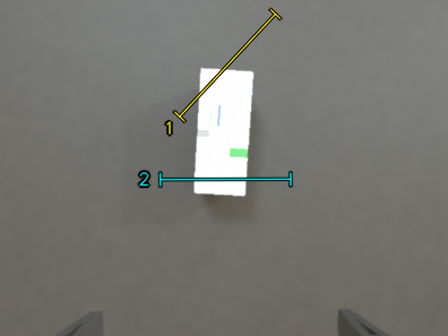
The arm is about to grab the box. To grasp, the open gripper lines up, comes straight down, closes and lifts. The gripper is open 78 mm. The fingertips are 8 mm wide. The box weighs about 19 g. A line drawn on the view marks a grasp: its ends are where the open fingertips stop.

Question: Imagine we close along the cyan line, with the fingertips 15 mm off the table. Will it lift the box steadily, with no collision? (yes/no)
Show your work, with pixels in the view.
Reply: Open fingertips: (160, 179) and (290, 179)
Way in: clear.
The fingers overlap it by 31 mm from their tips.
Width at the pads: 26 mm
Once gripped, the pads press on it head-on.
Weight: about 19 g
Center of mass: (222, 135), 25 mm horizontally from the middle of where it's gripped
The pads can hold that.
Answer: yes
